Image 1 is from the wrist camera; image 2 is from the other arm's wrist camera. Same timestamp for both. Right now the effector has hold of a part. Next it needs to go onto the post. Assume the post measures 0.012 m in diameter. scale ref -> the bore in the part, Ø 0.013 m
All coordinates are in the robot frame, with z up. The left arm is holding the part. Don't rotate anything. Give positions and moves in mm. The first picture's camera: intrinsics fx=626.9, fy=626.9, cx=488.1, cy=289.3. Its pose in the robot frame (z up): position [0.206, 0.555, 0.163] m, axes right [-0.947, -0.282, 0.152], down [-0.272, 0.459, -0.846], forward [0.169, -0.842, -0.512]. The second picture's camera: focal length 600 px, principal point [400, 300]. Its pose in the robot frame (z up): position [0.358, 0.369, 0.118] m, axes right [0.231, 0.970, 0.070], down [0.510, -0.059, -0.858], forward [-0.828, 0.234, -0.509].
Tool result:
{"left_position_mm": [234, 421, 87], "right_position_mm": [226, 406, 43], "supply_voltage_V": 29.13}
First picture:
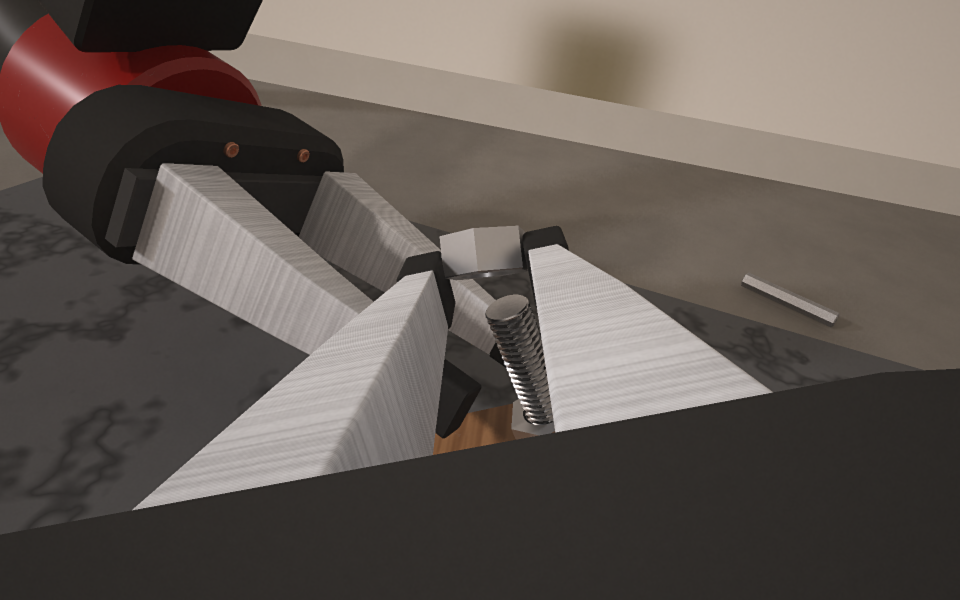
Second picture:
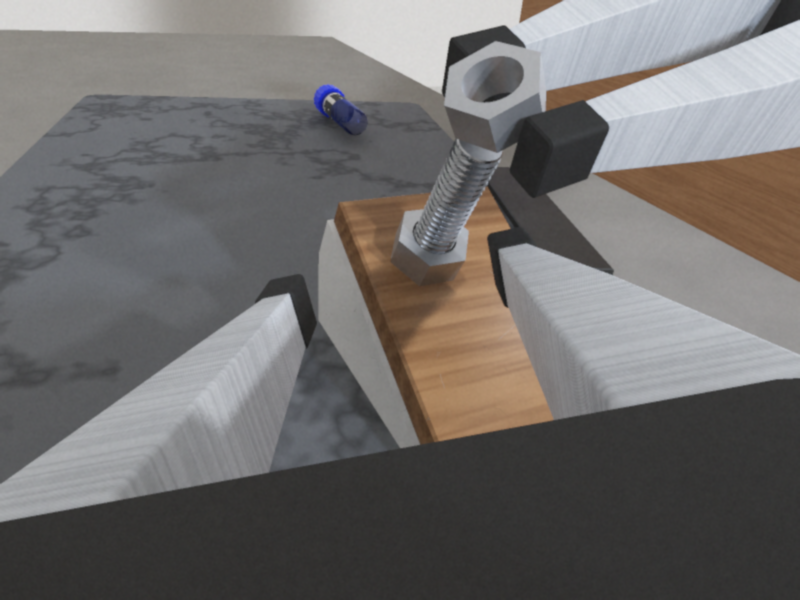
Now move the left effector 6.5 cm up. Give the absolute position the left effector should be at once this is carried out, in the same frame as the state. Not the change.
[234, 421, 152]

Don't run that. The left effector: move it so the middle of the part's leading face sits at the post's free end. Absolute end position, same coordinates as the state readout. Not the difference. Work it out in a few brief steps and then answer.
Now at [234, 421, 87]
Move by [-6, -1, -8]
x: 234 - 6 = 228
y: 421 - 1 = 420
z: 87 - 8 = 79
Final answer: [228, 420, 79]
